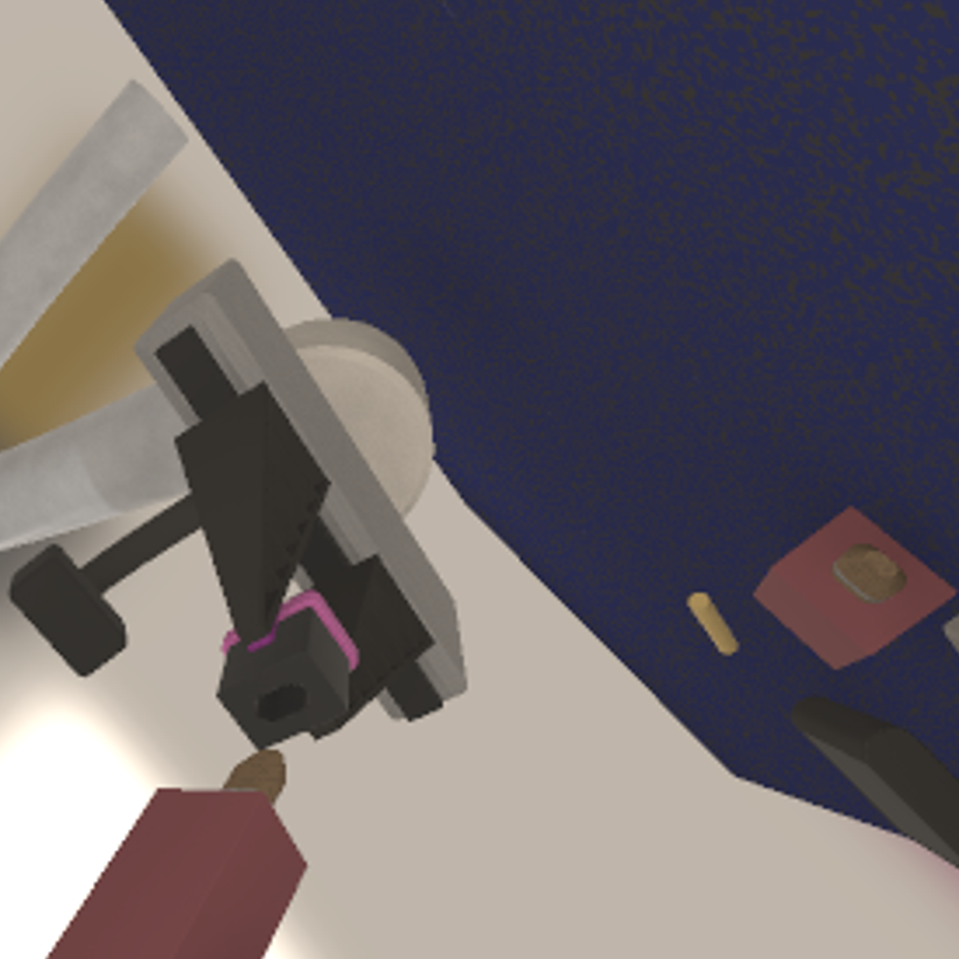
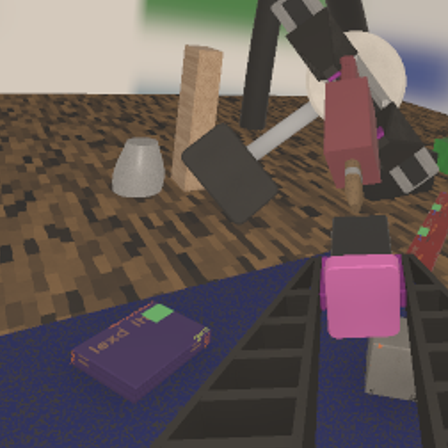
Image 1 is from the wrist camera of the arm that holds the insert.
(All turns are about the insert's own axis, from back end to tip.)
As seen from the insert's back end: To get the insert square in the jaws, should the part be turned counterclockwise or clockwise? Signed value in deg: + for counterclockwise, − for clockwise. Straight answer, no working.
-31.4
